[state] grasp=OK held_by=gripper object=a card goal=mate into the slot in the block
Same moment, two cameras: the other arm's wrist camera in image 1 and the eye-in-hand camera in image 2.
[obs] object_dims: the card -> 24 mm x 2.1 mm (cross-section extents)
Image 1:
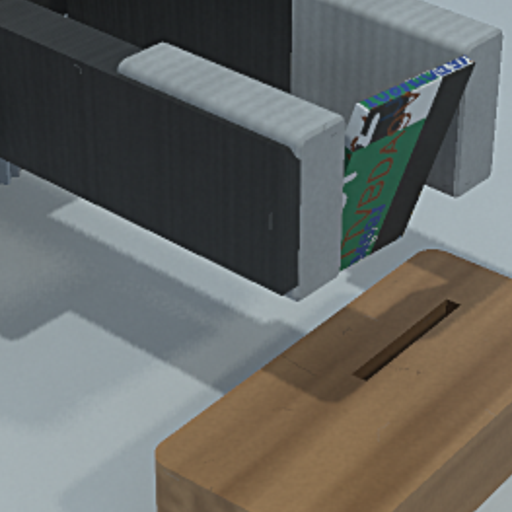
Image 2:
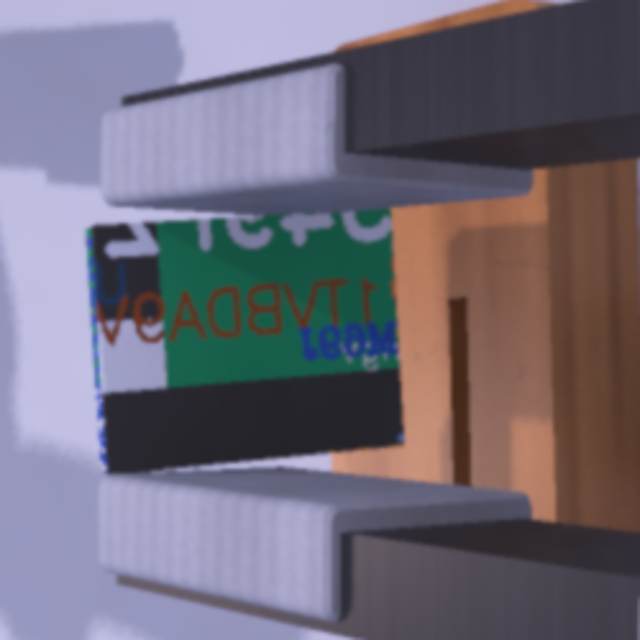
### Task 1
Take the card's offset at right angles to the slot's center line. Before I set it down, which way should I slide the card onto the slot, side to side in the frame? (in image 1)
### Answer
Right
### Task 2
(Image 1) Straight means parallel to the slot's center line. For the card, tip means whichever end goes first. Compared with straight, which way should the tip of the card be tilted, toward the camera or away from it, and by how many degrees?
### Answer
Toward the camera, 6.0°
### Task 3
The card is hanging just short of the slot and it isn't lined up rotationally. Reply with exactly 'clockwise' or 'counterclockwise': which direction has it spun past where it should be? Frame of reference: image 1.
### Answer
clockwise
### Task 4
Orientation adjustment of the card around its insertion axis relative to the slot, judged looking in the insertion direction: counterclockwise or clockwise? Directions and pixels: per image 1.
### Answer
counterclockwise
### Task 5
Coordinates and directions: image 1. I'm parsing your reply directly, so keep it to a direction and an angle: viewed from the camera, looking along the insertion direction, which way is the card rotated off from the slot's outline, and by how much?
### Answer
clockwise 2.4°
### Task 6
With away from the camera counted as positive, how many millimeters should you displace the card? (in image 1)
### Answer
4 mm
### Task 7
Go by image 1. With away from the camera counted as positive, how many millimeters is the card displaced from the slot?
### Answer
-4 mm
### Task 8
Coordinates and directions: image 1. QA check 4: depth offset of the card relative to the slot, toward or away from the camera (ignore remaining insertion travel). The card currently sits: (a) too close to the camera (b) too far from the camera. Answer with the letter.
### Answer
a
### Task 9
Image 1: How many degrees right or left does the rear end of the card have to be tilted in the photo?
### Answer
15.7° left.
